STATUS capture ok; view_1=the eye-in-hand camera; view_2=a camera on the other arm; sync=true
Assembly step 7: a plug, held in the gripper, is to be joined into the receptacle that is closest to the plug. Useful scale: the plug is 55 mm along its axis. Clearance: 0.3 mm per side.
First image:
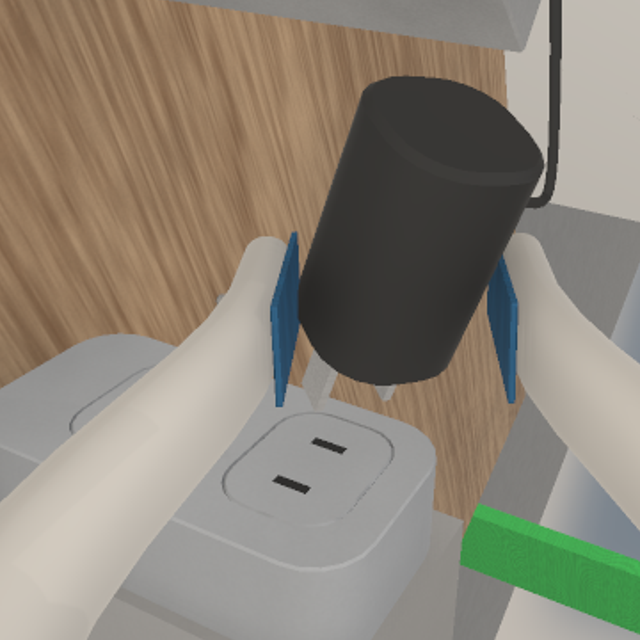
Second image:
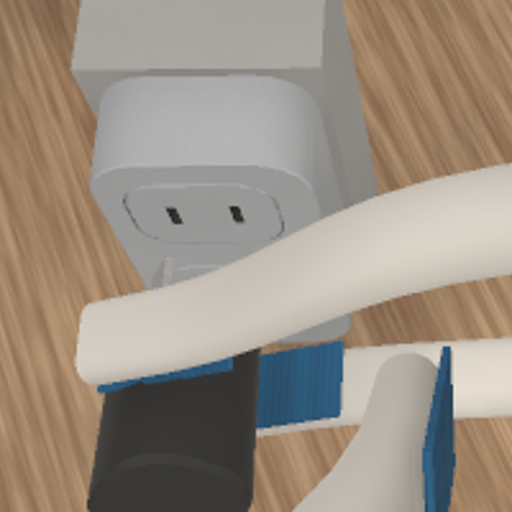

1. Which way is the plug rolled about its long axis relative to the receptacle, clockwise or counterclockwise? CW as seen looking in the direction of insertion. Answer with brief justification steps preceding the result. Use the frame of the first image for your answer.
Across its tip, its midline runs from (307, 398) to (381, 387)
Matched to the receptacle, that would run from (323, 416) to (366, 371)
So it's rolled about 35° clockwise
Final answer: clockwise

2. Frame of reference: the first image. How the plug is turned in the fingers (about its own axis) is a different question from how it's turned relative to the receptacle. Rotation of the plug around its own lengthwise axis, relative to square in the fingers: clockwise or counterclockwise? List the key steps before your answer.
Across its tip, its midline runs from (307, 398) to (381, 387)
Square in the fingers, that would run from (304, 384) to (385, 401)
So it's rolled about 25° counterclockwise
Final answer: counterclockwise

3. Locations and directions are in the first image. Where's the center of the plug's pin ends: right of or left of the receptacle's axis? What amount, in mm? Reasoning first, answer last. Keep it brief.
Tip at (345, 393), receptacle at (310, 464)
Gap along the axis ≈ 17.9 mm
Pushed straight in, it lands at (342, 479)
Its miss has a component of 32.3 px right
Scale that way ≈ 5.62 px/mm
Offset = 32.3 / 5.62 = 5.7 mm
Final answer: 5.7 mm right

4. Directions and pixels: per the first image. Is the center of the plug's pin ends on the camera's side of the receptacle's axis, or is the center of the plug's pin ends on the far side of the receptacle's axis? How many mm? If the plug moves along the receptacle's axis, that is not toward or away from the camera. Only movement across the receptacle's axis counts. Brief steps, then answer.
The first image: tip at (345, 393), receptacle at (310, 464)
The second image: tip at (194, 277), receptacle at (205, 215)
Let g be the gap along the axis, d the offset away from the first image's camera, and s the offset to the right in the first image
s ≈ 5.7 mm
In the first image it looks 11.6 mm out along the axis: 0.79 g + 0.61 d - 0.01 s = 11.6
In the second image it looks -1.0 mm across the axis (right is positive): -0.71 d - 0.7 s = -1.0
Solving: g = 18.0 mm, d = -4.2 mm
Final answer: 4.2 mm to the camera's side

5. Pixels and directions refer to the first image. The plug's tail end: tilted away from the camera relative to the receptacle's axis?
no

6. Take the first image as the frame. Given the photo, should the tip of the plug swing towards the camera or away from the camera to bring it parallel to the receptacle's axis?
towards

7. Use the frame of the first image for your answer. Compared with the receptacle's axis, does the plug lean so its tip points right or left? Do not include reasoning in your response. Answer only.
left

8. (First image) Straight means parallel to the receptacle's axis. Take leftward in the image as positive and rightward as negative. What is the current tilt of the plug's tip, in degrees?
14°
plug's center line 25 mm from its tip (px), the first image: (389, 284)
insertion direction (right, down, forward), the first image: [-0.05, 0.93, 0.37]
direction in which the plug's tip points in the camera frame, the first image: [-0.31, 0.78, 0.55]
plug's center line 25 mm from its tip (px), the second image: (184, 373)
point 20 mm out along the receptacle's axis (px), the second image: (197, 303)
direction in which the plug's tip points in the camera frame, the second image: [-0.12, -0.72, 0.69]
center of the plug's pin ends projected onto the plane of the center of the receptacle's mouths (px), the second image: (202, 198)
